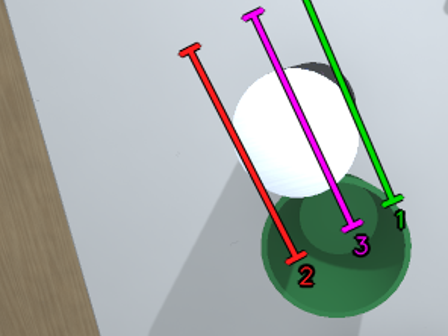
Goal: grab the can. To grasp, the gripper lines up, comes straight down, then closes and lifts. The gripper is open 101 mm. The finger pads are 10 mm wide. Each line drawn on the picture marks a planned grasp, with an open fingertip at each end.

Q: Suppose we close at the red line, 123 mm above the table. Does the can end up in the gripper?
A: No
